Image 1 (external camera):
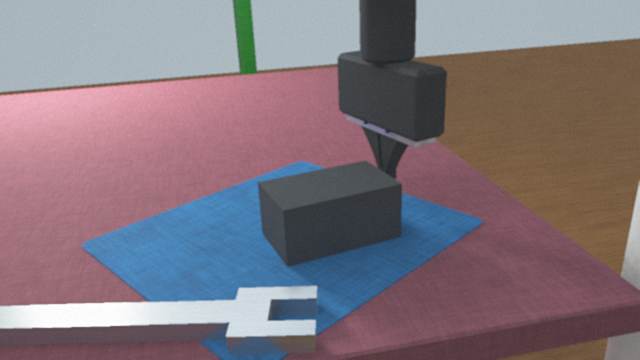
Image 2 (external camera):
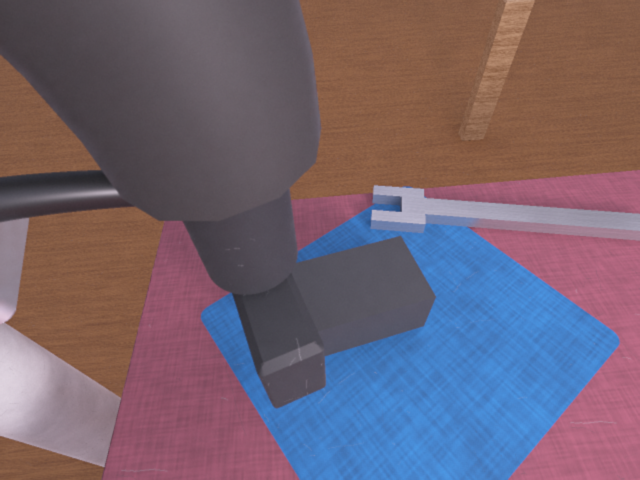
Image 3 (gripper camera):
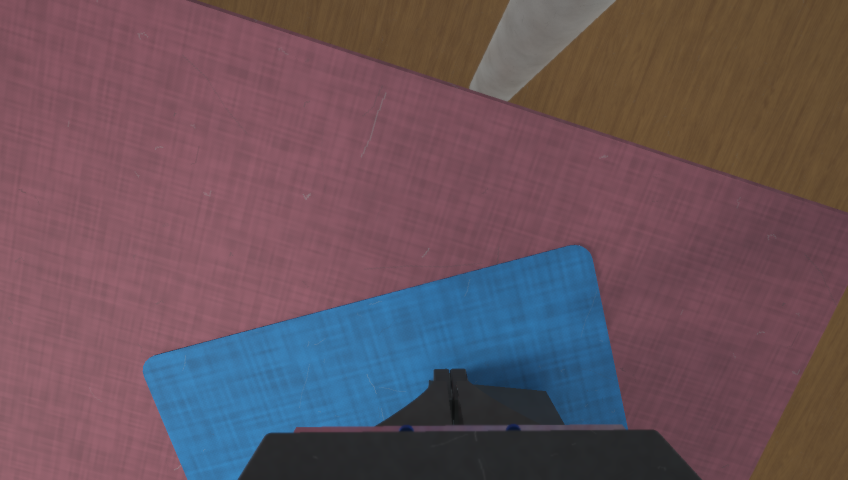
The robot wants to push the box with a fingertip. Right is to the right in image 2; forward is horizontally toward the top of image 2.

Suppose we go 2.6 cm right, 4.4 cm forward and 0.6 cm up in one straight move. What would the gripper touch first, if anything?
The box
